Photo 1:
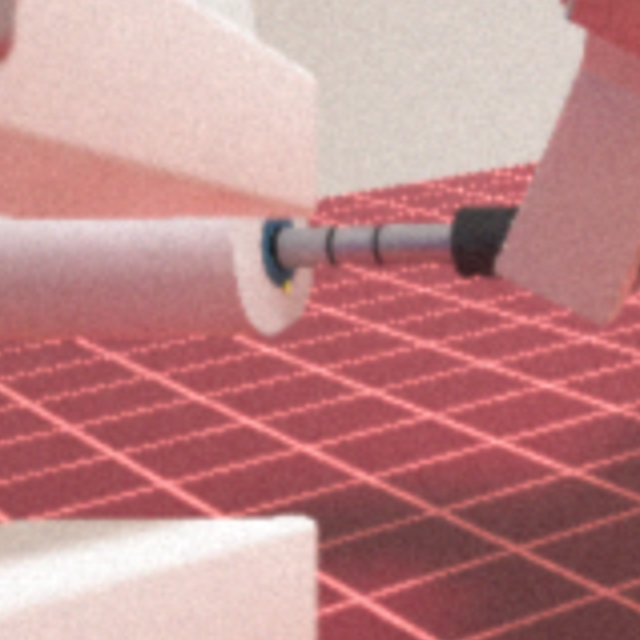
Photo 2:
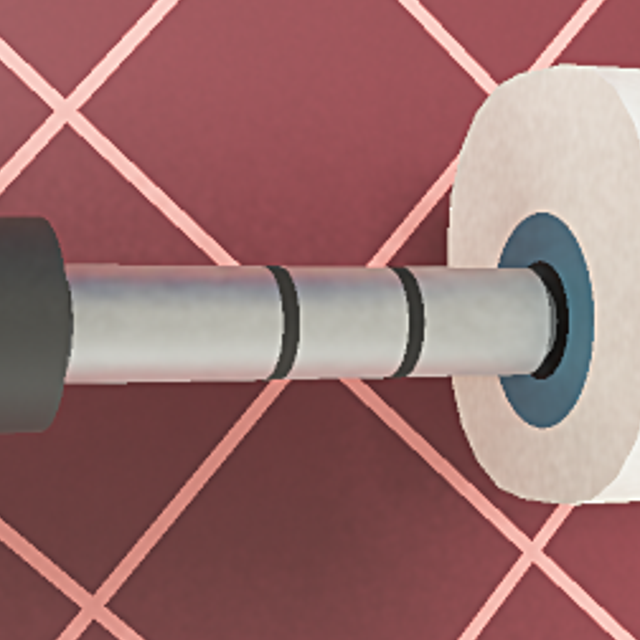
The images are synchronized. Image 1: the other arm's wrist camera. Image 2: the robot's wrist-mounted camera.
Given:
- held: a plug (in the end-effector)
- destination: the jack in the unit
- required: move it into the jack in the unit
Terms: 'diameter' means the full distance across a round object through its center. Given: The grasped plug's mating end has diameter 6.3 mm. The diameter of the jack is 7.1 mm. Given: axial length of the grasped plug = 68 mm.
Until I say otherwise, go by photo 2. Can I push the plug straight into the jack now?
Yes. It's lined up and straight, so guide it straight in.
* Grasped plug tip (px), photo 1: [280, 248]
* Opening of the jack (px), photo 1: [279, 248]
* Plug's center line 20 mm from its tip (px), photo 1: [402, 244]
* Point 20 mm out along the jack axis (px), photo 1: [401, 245]
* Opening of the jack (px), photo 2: [540, 320]
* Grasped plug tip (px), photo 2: [538, 321]
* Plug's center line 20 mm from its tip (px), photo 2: [218, 323]
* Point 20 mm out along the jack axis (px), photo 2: [221, 322]
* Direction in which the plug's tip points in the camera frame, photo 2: [0.87, 0.01, 0.49]
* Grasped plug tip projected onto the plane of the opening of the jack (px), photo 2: [541, 321]
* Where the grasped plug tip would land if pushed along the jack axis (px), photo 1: [279, 248]
